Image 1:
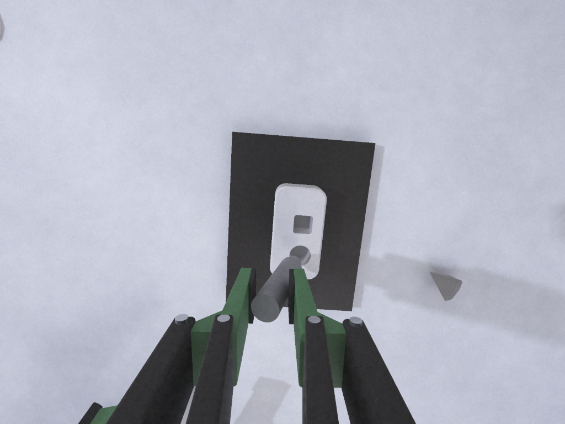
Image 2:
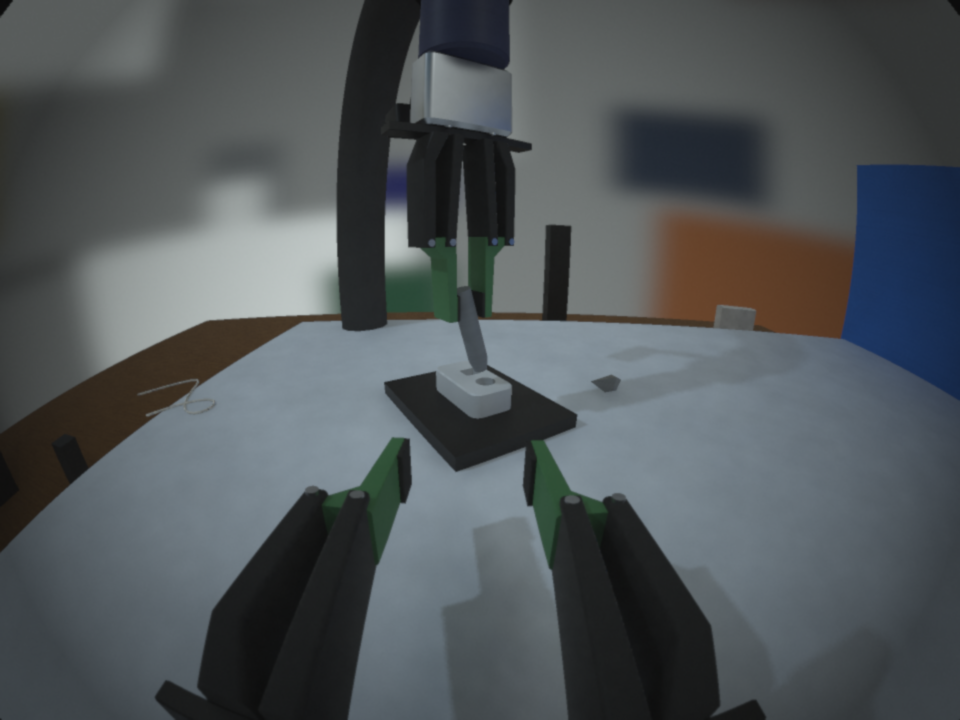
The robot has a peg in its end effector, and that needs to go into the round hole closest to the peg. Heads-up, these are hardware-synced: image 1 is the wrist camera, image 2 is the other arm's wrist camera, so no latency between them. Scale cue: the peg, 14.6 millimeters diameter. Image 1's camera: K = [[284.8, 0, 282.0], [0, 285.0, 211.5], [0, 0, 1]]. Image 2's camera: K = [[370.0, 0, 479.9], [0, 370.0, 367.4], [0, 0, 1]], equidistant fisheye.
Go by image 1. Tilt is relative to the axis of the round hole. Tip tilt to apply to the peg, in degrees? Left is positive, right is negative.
+15°
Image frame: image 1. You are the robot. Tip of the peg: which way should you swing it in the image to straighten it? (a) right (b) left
b
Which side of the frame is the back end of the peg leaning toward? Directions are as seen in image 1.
Left
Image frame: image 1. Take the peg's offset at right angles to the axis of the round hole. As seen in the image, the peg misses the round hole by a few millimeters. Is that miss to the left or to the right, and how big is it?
To the left, 5.2 mm
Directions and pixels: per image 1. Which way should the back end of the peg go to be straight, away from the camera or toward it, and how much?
Away from the camera, 4 degrees.
